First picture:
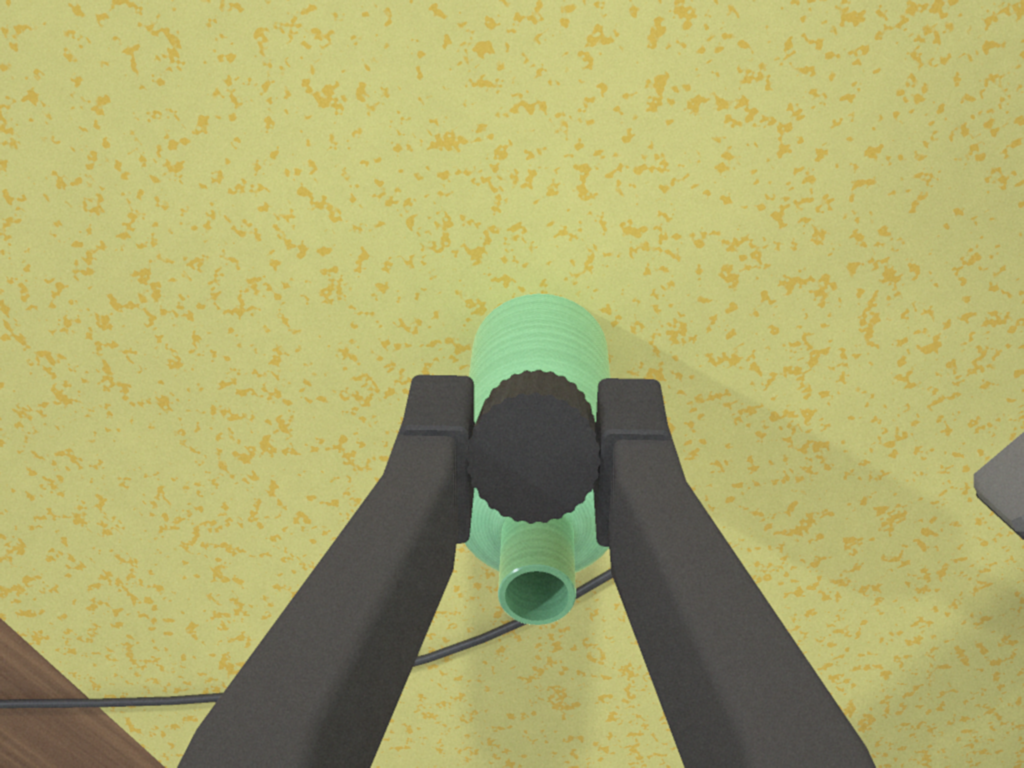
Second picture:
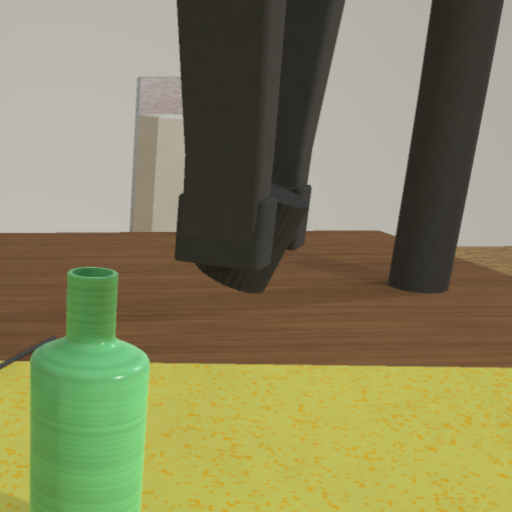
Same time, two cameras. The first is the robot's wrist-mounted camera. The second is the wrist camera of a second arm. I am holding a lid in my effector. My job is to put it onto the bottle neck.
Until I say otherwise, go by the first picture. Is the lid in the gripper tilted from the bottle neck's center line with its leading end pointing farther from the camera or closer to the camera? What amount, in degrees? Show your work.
Leading end at [536, 427]
20 mm back along its center line: [533, 452]
If it were straight, that would be at [535, 495]
The difference has a component of 38.0 px closer to the camera
At about 5.42 px/mm, that's 38.0 / 5.42 = 7.0 mm
Its back end leans asin(7.0 / 20) = 20° that way, so its leading end points farther from the camera
So: 20° farther

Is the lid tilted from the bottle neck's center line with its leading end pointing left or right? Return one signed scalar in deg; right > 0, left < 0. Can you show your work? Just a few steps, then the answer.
Leading end at [536, 427]
20 mm back along its center line: [533, 452]
If it were straight, that would be at [535, 495]
The difference has a component of 2.2 px left
At about 6.52 px/mm, that's 2.2 / 6.52 = 0.3 mm
Its back end leans asin(0.3 / 20) = 1° that way, so its leading end points right
So: 1

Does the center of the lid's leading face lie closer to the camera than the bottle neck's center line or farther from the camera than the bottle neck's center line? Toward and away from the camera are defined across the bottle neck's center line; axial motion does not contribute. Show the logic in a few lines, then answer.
The first picture: leading end at [536, 427], bottle neck at [536, 596]
The second picture: leading end at [229, 274], bottle neck at [92, 272]
Let g be the gap along the axis, d the offset away from the first picture's camera, and s the offset to the right in the first picture
s ≈ -0.5 mm
In the first picture it looks -28.2 mm out along the axis: 0.65 g + 0.76 d = -28.2
In the second picture it looks 0.3 mm out along the axis: 0.97 g + 0.11 d - 0.2 s = 0.3
Solving: g = 4.9 mm, d = -41.3 mm
So: Closer

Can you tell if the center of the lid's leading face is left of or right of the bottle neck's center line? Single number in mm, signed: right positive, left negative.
-0.5
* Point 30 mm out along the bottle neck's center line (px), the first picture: [535, 713]
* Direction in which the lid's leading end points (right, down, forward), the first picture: [0.04, -0.15, 0.99]
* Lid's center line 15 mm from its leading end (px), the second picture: [254, 223]
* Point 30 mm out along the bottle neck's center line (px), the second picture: [96, 168]
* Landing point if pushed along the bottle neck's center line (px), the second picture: [227, 292]
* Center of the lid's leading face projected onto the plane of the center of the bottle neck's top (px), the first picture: [536, 412]
